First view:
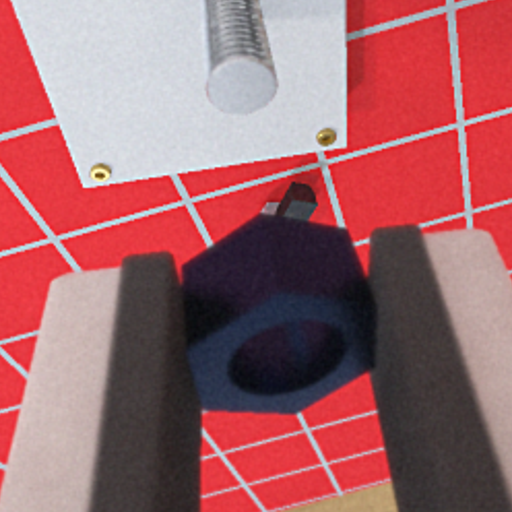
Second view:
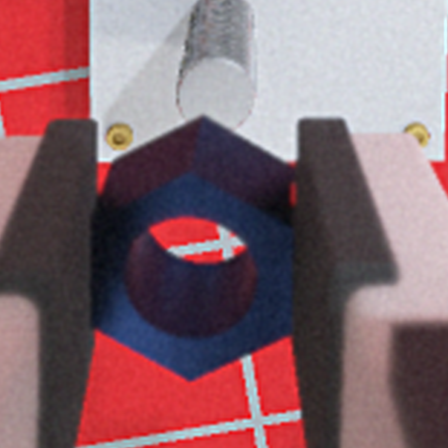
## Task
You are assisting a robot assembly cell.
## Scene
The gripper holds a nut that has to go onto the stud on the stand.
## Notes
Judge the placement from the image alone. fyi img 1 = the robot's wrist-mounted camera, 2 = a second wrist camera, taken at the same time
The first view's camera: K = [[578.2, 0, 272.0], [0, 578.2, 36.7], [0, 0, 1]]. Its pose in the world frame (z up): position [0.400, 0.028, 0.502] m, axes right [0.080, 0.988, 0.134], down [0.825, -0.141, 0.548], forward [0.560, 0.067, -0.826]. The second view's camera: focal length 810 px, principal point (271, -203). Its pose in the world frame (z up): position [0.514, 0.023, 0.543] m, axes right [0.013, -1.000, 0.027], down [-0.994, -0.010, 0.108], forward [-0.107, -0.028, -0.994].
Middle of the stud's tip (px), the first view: (242, 88)
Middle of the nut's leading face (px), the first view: (269, 275)
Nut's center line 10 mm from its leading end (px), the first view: (287, 357)
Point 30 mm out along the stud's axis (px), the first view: (265, 248)
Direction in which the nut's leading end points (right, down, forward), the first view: [-0.19, -0.50, 0.85]
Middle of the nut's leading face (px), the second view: (203, 208)
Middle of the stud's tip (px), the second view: (215, 97)
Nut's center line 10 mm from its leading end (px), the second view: (190, 278)
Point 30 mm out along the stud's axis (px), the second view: (204, 228)
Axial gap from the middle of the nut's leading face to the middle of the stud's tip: 31 mm
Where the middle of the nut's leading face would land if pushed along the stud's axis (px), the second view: (215, 75)
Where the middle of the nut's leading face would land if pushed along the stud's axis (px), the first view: (244, 104)

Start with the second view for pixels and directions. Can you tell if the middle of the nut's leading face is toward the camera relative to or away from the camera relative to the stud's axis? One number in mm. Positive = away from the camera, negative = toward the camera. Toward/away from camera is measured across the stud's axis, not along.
-3

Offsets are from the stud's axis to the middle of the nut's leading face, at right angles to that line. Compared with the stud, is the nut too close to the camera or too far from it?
Too close

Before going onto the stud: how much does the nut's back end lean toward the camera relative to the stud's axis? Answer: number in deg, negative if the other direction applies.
-3

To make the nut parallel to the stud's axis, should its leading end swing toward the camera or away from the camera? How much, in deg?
Away, 3°

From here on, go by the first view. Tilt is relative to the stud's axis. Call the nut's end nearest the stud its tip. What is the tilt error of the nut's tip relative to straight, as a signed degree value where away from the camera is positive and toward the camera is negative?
+3°

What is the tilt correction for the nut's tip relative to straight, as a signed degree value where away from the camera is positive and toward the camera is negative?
-3°
